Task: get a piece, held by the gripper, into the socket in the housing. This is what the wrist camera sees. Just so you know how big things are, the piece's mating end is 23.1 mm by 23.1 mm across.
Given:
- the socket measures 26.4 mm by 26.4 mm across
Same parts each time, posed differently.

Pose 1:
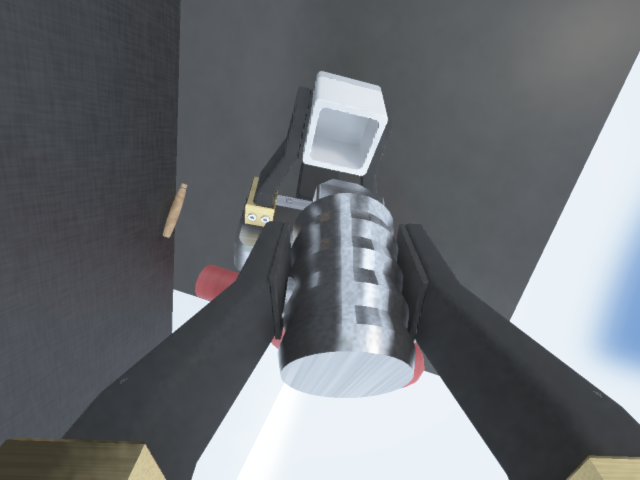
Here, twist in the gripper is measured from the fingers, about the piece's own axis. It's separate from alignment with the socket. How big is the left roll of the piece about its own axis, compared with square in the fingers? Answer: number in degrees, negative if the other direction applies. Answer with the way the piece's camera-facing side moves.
-13

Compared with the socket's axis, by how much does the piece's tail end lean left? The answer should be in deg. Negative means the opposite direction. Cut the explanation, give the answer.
0

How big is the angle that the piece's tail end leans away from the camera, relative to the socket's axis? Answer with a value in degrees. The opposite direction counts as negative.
0

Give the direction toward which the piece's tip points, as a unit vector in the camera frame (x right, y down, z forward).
[0.03, -0.76, 0.65]

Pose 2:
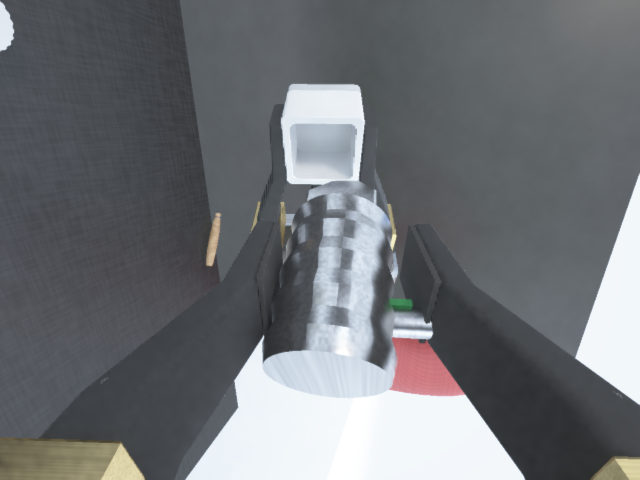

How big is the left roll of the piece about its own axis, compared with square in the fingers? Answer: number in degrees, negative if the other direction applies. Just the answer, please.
6

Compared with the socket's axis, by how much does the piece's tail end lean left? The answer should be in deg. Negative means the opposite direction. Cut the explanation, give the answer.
5

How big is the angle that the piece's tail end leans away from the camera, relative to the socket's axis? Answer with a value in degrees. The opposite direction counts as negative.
1

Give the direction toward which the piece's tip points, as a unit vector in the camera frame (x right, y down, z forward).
[0.11, -0.76, 0.64]

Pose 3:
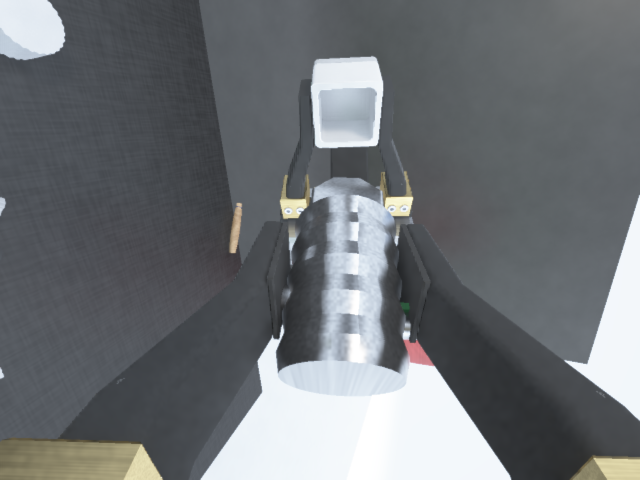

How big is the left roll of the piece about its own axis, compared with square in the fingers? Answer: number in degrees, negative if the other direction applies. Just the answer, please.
0

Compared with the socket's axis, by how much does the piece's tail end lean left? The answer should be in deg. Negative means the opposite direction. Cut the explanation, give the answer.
3

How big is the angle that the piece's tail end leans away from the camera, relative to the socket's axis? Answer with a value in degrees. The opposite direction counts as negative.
4

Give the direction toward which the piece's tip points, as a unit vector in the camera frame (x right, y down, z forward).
[0.06, -0.80, 0.60]

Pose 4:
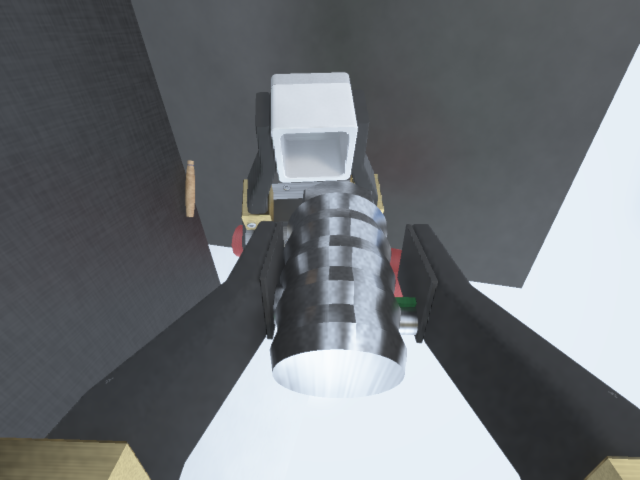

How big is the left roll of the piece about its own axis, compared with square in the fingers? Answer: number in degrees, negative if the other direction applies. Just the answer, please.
-1

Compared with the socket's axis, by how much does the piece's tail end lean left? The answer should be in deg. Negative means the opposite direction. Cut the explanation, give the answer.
4

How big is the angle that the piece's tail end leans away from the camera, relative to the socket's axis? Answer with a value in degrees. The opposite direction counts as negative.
-16

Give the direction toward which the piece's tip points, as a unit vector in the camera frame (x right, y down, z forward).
[0.03, -0.75, 0.66]
